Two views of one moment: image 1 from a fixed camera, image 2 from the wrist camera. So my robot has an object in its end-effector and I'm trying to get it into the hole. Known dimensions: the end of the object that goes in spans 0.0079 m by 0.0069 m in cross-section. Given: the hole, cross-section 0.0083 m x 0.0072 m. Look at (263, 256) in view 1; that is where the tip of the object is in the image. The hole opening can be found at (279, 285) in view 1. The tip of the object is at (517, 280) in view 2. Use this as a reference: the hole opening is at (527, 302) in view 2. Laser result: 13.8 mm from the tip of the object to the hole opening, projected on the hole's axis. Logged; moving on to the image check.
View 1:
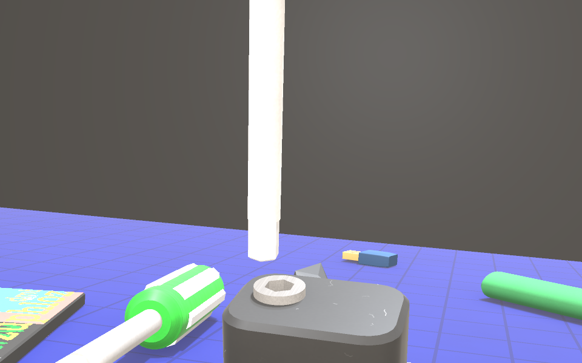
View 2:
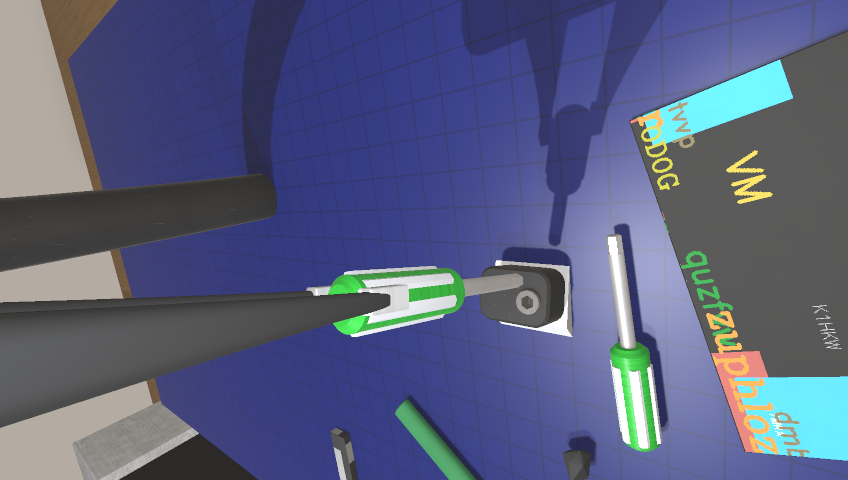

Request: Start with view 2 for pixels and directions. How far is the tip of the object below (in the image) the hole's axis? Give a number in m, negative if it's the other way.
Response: -0.0133
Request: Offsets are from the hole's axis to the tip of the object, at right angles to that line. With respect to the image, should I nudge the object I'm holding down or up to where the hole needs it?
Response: down
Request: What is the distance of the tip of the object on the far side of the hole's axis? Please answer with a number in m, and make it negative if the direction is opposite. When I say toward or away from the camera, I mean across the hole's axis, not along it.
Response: -0.0043
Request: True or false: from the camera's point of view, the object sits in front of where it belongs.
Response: True
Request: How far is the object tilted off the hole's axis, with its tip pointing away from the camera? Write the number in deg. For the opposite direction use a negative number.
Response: -1
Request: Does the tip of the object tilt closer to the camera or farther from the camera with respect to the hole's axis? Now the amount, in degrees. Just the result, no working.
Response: 1° closer
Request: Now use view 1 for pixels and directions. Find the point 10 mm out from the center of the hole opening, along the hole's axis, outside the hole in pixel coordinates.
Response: (279, 250)
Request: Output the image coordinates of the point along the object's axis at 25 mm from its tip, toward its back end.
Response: (264, 158)
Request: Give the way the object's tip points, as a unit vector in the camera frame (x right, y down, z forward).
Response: [-0.03, 0.96, 0.28]
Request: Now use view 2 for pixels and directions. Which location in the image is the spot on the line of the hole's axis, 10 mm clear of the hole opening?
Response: (519, 304)
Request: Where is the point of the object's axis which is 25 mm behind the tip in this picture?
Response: (495, 283)
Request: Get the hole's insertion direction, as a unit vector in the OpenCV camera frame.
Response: [0.63, 0.02, 0.77]
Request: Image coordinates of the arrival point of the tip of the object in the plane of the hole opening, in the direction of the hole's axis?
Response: (528, 278)
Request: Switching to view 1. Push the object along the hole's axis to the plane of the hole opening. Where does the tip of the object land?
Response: (263, 307)
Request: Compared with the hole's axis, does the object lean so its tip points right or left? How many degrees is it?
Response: 1° left
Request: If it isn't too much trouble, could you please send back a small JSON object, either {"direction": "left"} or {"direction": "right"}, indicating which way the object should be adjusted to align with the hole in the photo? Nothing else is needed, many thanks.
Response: {"direction": "right"}
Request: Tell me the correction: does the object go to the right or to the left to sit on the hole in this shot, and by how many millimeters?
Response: To the right, 4.1 millimeters
